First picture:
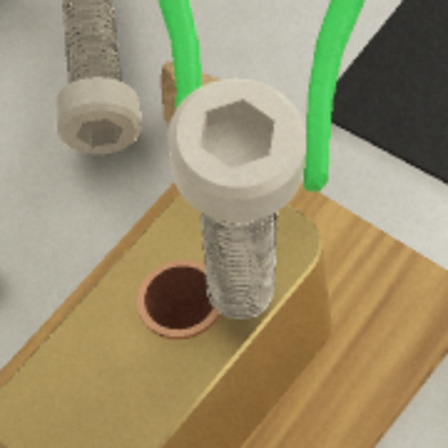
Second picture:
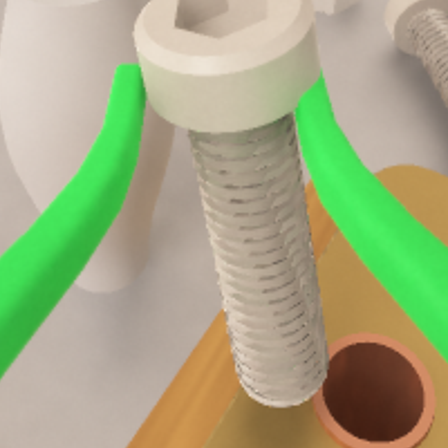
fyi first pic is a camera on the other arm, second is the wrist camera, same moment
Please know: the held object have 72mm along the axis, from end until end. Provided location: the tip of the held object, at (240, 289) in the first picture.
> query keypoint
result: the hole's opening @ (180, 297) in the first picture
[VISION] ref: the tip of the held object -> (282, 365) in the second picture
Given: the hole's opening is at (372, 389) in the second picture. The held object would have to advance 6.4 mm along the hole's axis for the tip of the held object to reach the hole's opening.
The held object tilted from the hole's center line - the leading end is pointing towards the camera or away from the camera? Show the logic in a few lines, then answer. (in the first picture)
If it were straight, the held object would be seen about 29° from end-on
It's seen about 23° from end-on
Its tail end leans 29 - 23 = 6° towards the camera, so its leading end points away from the camera
Answer: away

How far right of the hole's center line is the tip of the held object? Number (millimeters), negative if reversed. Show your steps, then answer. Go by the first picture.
Leading end at (240, 289), hole at (180, 297)
Gap along the axis ≈ 6.4 mm
Pushed straight in, it lands at (243, 302)
Its miss has a component of 59.0 px right
Scale that way ≈ 4.2 px/mm
Offset = 59.0 / 4.2 = 14.0 mm
Answer: +14.0

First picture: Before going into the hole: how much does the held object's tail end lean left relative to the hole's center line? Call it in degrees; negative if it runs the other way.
-5

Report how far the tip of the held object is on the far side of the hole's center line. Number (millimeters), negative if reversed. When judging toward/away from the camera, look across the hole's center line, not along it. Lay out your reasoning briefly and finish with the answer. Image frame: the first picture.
The first picture: leading end at (240, 289), hole at (180, 297)
The second picture: leading end at (282, 365), hole at (372, 389)
Let g be the gap along the axis, d the offset away from the first picture's camera, and s the offset to the right in the first picture
s ≈ 14.1 mm
In the first picture it looks -3.1 mm out along the axis: 0.49 g + 0.87 d - 0.04 s = -3.1
In the second picture it looks 0.6 mm out along the axis: 0.53 g - 0.68 d - 0.51 s = 0.6
Solving: g = 6.4 mm, d = -6.5 mm
Answer: -6.5

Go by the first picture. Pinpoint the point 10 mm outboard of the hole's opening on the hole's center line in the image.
(172, 277)

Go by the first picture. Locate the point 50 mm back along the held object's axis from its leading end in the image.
(238, 189)

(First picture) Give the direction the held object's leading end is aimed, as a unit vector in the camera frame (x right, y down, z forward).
[-0.07, 0.33, 0.94]

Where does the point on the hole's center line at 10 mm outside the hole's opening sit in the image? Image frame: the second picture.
(376, 353)

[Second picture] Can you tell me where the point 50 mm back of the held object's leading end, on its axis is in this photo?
(242, 131)

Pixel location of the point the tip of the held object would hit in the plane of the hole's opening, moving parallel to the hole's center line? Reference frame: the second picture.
(282, 388)
